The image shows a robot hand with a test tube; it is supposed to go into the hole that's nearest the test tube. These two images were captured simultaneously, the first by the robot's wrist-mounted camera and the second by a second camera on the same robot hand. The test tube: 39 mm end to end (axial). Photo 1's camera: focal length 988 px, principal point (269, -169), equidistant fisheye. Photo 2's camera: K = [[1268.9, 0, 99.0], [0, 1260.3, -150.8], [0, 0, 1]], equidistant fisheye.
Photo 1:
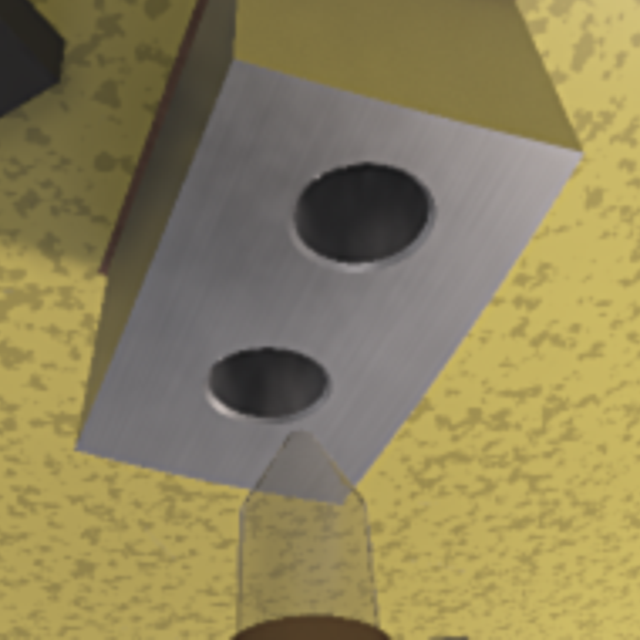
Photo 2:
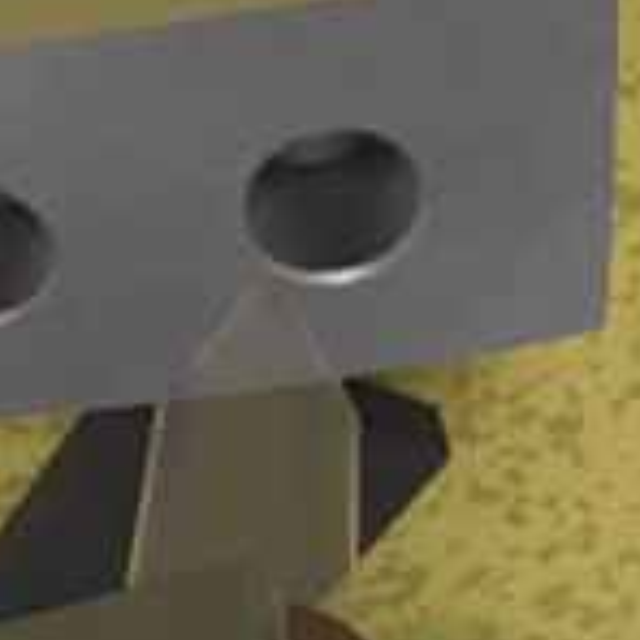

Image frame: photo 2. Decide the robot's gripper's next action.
Tilt the test tube's tail end 8 deg right and 2 deg toward the camera, pivoting on its tip. Move the test tube 6 mm right and 2 mm away from the camera. Then guide it straight in.
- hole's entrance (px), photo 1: (267, 388)
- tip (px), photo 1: (300, 439)
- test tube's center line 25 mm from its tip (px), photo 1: (307, 618)
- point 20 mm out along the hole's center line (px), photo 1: (267, 521)
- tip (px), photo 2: (266, 303)
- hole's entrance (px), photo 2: (334, 209)
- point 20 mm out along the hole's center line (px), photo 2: (371, 381)
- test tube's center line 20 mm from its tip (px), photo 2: (247, 527)
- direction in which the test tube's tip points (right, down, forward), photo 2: [0.15, -0.40, 0.90]
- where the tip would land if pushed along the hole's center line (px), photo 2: (254, 204)
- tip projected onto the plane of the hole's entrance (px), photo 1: (298, 360)
